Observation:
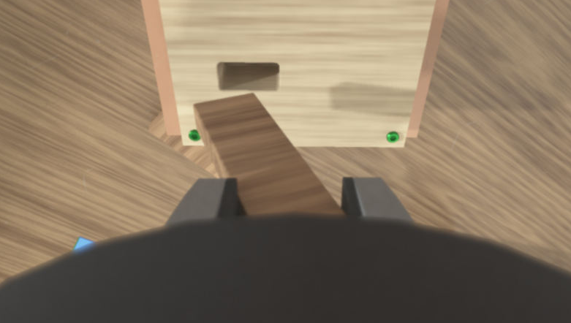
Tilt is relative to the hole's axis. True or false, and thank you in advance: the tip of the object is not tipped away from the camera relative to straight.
False
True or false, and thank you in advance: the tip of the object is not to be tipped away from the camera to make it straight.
True
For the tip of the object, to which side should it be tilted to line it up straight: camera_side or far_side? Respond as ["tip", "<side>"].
["tip", "camera_side"]
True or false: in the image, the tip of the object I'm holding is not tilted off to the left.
False
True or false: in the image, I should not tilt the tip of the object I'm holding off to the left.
True
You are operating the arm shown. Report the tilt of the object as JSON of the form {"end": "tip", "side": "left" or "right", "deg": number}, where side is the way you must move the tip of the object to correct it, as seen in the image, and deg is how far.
{"end": "tip", "side": "right", "deg": 20}
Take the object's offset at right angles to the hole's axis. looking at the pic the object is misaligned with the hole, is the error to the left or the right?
to the left
